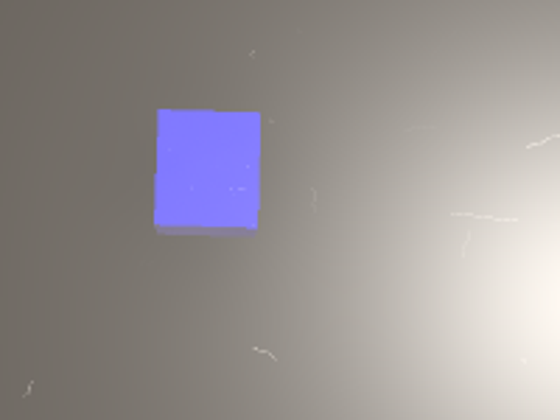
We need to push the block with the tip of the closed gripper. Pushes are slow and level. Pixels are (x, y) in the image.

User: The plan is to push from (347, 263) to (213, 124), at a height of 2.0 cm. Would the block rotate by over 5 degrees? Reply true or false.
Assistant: true
